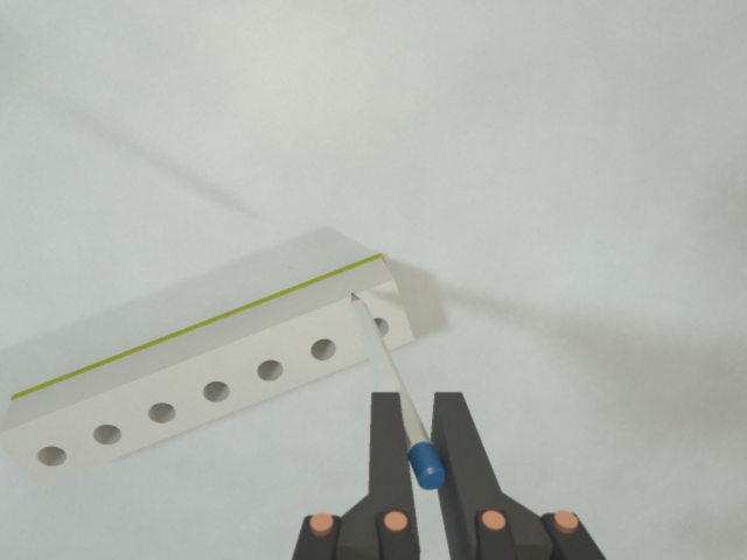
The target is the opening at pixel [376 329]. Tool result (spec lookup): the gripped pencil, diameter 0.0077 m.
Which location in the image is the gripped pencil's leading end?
[352, 293]

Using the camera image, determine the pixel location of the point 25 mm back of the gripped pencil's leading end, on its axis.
[363, 318]

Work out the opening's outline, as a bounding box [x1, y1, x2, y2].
[364, 318, 388, 340]

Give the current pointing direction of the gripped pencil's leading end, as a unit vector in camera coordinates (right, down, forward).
[-0.20, -0.40, 0.90]

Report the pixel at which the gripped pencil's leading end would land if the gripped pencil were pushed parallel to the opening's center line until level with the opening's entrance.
[348, 285]

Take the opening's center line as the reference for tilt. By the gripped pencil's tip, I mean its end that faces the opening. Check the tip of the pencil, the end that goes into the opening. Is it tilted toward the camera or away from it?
Away from it

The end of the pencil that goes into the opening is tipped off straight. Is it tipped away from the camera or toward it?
away

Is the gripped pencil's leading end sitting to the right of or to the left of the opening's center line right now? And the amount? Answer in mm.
4 mm left

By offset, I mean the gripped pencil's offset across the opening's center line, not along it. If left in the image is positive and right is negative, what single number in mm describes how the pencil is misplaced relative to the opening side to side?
+4 mm

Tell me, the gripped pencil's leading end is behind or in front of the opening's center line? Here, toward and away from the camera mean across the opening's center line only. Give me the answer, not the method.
In front

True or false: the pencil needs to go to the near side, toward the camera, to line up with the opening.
False
